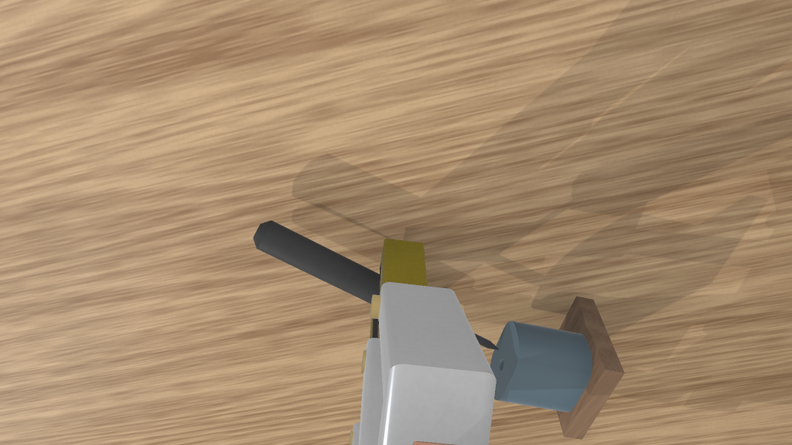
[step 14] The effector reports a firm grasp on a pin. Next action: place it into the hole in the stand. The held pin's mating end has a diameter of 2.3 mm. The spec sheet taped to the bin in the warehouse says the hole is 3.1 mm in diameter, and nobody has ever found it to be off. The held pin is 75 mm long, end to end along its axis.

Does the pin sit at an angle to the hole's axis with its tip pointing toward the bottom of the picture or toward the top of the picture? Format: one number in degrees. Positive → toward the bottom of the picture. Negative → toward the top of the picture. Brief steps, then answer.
Tip at (498, 349)
50 mm back along its center line: (344, 273)
If it were straight, that would be at (325, 318)
The difference has a component of 45.4 px toward the top of the picture
At about 3.74 px/mm, that's 45.4 / 3.74 = 12.1 mm
Its rear end leans asin(12.1 / 50) = 14° that way, so its tip points toward the bottom of the picture
Final answer: 14

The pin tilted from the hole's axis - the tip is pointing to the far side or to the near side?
far side

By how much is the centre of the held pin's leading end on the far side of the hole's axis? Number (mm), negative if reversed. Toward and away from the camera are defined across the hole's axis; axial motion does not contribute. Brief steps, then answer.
Tip at (498, 349), hole at (501, 364)
Gap along the axis ≈ 0.2 mm
Pushed straight in, it lands at (499, 349)
Its miss has a component of 4.5 px to the far side
Scale that way ≈ 1.18 px/mm
Offset = 4.5 / 1.18 = 3.8 mm
Final answer: 3.8

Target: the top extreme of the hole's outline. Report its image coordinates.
(502, 359)

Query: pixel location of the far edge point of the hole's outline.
(499, 364)

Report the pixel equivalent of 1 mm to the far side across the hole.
1.2

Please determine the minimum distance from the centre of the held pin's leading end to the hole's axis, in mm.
5.6
